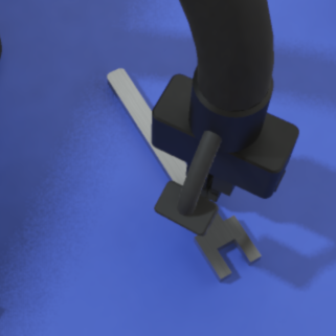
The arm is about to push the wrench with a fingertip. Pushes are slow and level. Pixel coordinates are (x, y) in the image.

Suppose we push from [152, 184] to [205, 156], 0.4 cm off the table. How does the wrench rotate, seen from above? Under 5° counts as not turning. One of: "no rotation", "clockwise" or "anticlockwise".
clockwise
